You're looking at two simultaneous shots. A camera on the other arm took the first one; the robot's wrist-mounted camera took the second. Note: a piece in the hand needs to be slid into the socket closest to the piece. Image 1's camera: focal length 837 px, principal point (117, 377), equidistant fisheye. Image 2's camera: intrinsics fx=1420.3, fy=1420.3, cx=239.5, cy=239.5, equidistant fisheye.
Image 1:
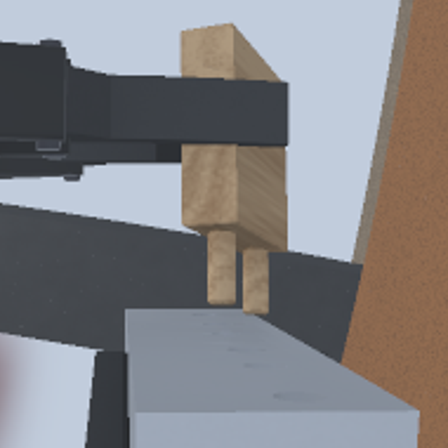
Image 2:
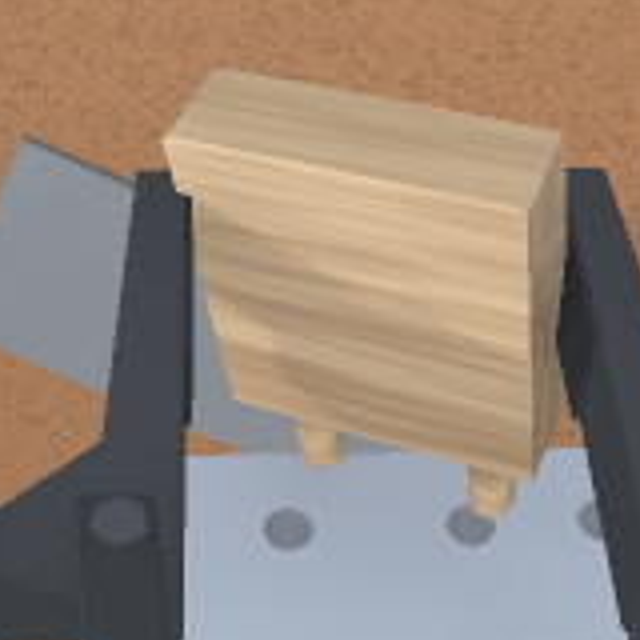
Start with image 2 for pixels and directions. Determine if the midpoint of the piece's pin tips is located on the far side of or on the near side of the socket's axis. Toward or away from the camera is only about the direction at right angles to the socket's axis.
Far side
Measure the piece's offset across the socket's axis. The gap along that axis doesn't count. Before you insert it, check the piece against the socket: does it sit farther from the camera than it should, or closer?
Farther
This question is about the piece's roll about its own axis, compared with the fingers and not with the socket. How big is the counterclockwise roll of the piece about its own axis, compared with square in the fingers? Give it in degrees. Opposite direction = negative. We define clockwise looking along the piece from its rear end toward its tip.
-27
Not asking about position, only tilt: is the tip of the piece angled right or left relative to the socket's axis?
Right
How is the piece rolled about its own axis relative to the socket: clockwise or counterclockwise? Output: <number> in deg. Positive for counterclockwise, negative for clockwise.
-27
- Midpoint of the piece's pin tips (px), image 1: (239, 309)
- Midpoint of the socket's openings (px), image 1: (210, 319)
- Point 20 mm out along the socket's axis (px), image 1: (211, 229)
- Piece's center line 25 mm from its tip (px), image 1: (239, 198)
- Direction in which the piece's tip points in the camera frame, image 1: [-0.01, 1.00, -0.01]
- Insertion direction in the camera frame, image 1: [0.00, 0.99, 0.16]
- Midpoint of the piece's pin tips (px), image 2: (407, 477)
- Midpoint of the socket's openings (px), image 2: (380, 527)
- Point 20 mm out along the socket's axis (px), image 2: (395, 435)
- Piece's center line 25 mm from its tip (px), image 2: (390, 355)
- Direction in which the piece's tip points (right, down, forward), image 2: [0.17, 0.69, 0.70]
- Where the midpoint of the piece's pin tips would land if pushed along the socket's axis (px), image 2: (405, 487)
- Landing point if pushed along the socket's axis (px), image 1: (239, 320)
